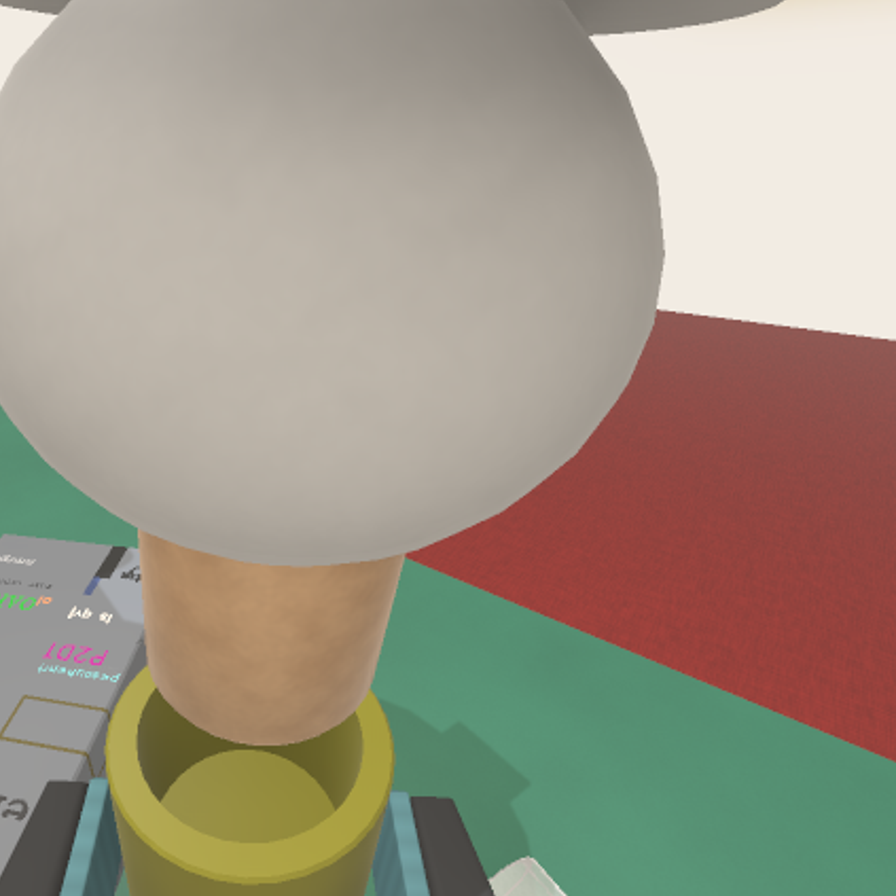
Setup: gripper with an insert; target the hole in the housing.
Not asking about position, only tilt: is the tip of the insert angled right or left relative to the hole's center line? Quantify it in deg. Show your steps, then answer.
Tip at (259, 649)
50 mm back along its center line: (314, 37)
If it were straight, that would be at (282, 38)
The difference has a component of 31.3 px right
At about 17.66 px/mm, that's 31.3 / 17.66 = 1.8 mm
Its rear end leans asin(1.8 / 50) = 2° that way, so its tip points left
Answer: left, 2°

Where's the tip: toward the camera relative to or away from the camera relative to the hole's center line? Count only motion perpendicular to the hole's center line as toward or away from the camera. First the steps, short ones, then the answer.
Tip at (259, 649), hole at (249, 729)
Gap along the axis ≈ 12.2 mm
Pushed straight in, it lands at (257, 725)
Its miss has a component of 4.5 px away from the camera
Scale that way ≈ 7.48 px/mm
Offset = 4.5 / 7.48 = 0.6 mm
Answer: away

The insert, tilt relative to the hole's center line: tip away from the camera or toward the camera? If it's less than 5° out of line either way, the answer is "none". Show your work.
Tip at (259, 649)
50 mm back along its center line: (314, 37)
If it were straight, that would be at (282, 38)
The difference has a component of 2.9 px toward the camera
At about 2.06 px/mm, that's 2.9 / 2.06 = 1.4 mm
Its rear end leans asin(1.4 / 50) = 2° that way, so its tip points away from the camera
Answer: none
